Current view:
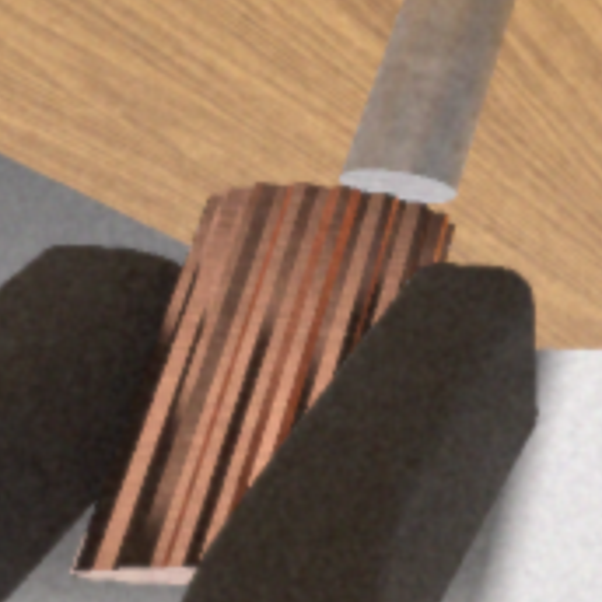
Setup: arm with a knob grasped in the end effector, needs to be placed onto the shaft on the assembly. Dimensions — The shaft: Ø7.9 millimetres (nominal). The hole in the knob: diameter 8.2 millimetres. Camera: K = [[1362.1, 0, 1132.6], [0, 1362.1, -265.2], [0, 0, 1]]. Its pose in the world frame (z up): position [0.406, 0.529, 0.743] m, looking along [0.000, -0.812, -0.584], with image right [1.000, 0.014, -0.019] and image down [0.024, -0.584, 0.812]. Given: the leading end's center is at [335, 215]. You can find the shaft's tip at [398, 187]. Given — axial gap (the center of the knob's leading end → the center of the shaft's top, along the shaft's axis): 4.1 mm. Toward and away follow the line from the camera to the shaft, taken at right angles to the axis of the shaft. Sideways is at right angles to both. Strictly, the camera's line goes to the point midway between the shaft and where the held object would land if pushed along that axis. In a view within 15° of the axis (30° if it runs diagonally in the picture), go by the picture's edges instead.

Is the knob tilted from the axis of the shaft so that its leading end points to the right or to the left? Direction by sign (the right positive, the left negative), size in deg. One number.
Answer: -2

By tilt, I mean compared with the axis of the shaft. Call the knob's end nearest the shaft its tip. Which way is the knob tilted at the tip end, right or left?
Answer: Left

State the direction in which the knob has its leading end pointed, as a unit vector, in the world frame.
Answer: [-0.04, 0.01, -1.00]

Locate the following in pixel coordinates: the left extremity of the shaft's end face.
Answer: [339, 178]

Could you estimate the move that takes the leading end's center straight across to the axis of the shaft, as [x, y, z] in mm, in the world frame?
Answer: [-0.2, -7.1, 0.0]

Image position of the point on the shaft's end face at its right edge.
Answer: [455, 196]

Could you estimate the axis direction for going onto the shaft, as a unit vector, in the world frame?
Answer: [0.00, 0.00, -1.00]

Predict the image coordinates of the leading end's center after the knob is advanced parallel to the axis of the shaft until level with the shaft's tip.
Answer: [356, 154]

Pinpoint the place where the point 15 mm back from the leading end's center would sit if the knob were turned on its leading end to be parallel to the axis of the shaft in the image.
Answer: [245, 468]

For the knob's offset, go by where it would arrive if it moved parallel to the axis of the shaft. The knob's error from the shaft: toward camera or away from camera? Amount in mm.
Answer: Toward camera, 6.3 mm.

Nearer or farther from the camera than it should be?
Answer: nearer

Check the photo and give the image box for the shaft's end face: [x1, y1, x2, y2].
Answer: [339, 169, 455, 203]

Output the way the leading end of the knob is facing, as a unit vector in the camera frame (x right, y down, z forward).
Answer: [-0.02, -0.82, 0.57]

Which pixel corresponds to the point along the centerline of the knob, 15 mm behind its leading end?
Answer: [256, 468]
